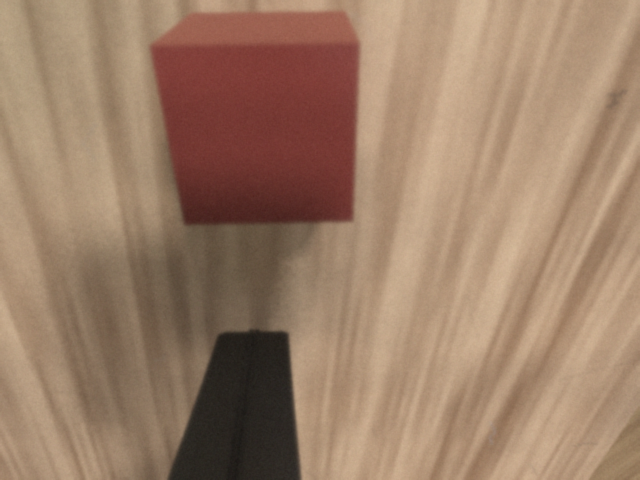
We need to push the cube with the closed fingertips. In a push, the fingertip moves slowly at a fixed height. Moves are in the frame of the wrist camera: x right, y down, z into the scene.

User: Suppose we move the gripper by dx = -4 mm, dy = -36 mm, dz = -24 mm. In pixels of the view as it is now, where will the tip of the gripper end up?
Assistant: [210, 158]

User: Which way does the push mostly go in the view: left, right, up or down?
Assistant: up

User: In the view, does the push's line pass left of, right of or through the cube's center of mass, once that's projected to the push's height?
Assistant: Left of it

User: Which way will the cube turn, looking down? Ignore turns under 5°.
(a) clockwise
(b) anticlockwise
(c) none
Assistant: a

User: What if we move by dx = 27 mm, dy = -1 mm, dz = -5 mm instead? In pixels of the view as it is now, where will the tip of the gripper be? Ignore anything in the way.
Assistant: [382, 341]

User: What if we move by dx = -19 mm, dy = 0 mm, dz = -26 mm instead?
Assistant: [117, 376]

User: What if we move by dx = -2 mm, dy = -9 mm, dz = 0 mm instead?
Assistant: [245, 299]

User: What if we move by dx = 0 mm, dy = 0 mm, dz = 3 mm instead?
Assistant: [257, 339]
